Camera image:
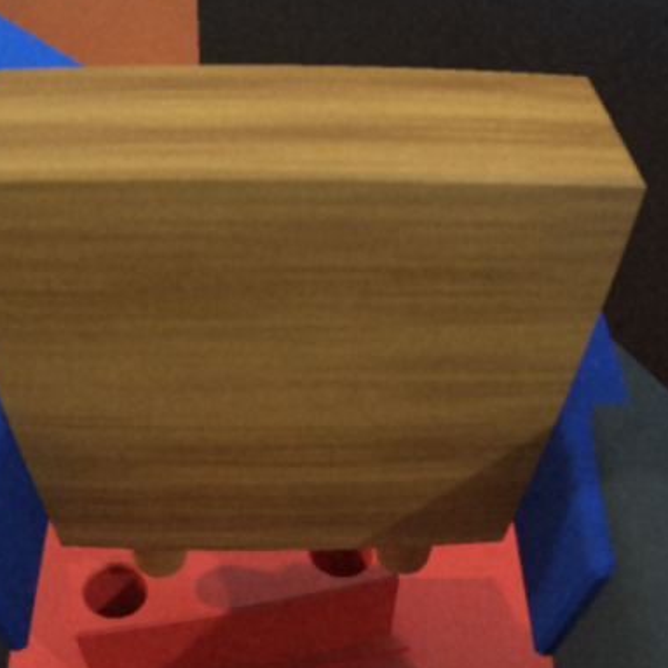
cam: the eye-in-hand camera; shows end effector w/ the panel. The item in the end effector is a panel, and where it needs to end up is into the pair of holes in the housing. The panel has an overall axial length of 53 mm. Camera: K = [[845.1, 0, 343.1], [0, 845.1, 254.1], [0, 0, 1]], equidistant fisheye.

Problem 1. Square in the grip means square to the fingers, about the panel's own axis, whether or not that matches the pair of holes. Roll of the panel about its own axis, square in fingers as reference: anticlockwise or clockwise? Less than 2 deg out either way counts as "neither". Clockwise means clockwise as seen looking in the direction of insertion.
neither
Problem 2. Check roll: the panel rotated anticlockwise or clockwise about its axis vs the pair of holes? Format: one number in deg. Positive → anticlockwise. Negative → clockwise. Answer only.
-12
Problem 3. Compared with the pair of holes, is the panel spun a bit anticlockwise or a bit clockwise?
clockwise
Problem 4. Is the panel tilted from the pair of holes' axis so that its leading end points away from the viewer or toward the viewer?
away
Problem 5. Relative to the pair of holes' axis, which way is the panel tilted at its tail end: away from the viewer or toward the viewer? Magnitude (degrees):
toward, 9 deg
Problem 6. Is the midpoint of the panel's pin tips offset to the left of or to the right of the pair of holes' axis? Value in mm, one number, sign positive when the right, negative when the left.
5.4
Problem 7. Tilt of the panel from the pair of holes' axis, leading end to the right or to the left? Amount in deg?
0 deg
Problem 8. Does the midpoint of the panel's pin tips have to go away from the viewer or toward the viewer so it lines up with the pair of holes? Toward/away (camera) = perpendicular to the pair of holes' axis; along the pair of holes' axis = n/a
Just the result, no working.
away
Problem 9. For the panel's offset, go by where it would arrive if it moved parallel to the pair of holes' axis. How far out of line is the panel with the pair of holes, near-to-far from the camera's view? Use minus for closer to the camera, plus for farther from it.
-1.4 mm
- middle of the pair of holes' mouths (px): [230, 572]
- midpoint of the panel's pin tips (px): [281, 556]
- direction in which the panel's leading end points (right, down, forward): [-0.06, 0.73, 0.68]
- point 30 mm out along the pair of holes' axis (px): [211, 365]
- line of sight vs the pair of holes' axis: 34 deg
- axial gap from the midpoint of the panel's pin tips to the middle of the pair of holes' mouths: 4.4 mm
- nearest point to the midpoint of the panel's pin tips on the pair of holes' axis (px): [227, 548]
